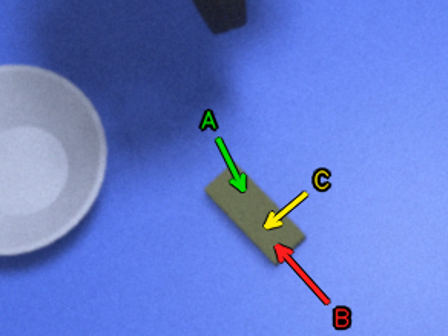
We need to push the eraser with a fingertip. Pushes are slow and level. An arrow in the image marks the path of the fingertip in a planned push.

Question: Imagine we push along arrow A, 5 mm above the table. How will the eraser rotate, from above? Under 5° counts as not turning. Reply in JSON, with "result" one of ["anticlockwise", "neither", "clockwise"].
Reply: {"result": "neither"}
